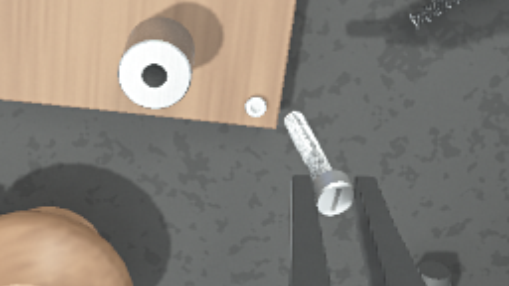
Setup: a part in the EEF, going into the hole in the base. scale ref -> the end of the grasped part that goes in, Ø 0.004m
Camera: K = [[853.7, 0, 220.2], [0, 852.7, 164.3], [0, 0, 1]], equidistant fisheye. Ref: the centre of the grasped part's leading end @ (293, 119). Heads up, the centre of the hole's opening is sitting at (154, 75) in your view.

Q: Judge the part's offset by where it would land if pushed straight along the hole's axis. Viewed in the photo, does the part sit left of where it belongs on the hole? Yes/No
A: No
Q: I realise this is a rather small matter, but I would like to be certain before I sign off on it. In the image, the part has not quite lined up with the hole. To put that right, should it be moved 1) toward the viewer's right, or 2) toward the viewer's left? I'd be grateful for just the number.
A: 2
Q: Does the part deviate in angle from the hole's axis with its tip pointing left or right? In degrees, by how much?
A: left, 15°
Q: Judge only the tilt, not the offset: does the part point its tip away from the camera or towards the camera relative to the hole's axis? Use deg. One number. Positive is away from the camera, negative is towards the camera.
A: -11
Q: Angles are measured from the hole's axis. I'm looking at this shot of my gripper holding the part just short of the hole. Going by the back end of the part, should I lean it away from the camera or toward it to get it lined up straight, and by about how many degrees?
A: Toward the camera, 11°
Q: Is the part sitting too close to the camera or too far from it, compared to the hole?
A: Too far
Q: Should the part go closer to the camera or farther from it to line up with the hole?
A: Closer
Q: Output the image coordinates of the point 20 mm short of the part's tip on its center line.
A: (327, 184)
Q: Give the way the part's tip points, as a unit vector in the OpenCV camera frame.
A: [-0.24, -0.61, 0.75]
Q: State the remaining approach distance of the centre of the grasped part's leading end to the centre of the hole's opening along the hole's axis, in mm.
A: 9.3 mm
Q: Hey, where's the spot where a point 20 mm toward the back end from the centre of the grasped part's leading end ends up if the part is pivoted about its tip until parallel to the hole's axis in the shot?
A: (301, 167)
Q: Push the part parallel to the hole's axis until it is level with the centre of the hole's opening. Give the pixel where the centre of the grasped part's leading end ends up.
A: (291, 100)
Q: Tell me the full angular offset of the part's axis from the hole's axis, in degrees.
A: 18°
